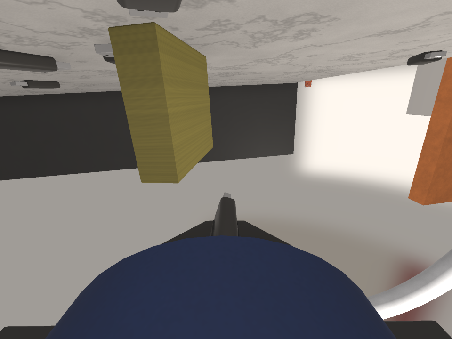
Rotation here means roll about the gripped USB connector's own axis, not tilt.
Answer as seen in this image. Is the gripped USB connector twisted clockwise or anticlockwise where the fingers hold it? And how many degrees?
18° clockwise

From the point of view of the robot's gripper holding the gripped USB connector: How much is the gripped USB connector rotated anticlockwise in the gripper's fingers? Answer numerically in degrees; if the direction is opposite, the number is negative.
-18

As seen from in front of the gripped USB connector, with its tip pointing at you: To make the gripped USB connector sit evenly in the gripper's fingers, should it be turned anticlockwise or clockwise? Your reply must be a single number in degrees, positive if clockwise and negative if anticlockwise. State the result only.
18
